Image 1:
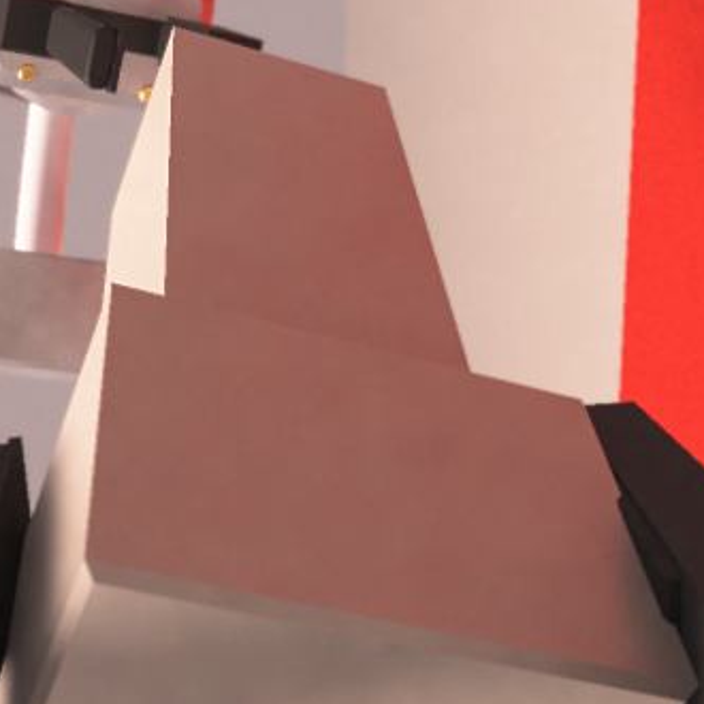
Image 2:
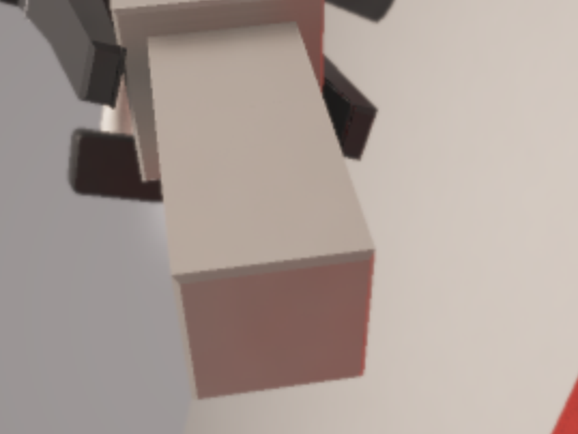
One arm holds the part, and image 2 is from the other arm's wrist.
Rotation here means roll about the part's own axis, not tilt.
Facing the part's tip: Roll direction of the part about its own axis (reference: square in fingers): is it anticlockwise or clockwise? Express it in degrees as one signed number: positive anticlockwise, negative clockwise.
22

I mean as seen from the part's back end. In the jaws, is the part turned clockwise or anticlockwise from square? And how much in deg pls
clockwise, 22°
